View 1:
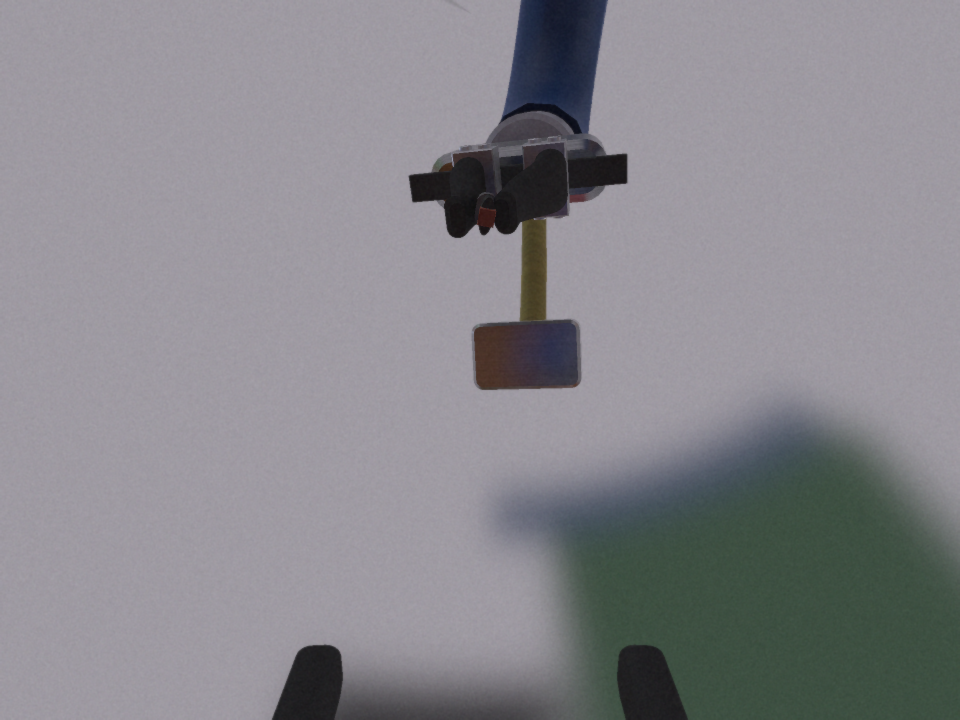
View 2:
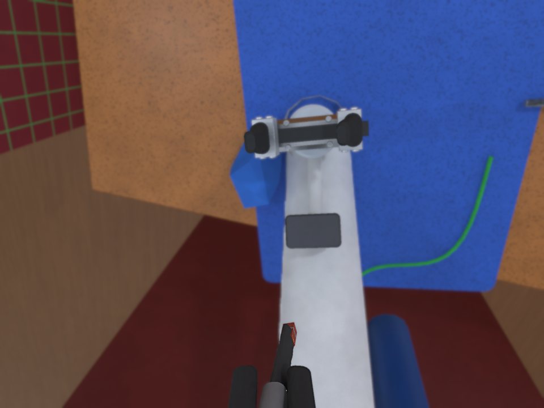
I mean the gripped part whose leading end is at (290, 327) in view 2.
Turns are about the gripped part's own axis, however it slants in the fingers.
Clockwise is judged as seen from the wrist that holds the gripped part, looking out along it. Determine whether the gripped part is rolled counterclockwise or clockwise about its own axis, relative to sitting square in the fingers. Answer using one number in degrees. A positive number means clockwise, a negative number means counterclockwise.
-15
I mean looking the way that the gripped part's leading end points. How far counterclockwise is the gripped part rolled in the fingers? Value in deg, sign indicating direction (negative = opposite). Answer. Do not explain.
15
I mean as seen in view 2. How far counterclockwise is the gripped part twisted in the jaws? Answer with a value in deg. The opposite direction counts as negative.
15
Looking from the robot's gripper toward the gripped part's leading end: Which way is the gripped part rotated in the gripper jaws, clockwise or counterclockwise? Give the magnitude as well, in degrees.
counterclockwise, 15°
